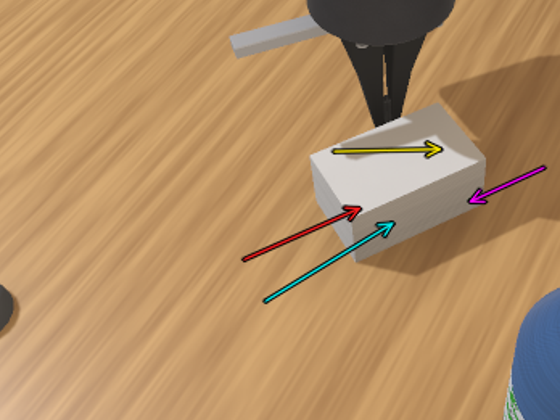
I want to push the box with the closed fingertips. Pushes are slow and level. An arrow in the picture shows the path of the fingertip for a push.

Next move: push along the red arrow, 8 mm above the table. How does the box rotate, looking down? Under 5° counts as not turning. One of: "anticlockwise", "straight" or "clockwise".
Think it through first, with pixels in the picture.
The push goes from (244, 259) to (359, 208).
In the picture, it goes mostly right.
The center of mass is at (397, 180). Projected to the push's height, it's at (398, 191).
The push's line passes through the center of mass.
Pushing right, through the center of mass, slides it with almost no turn.
Answer: straight
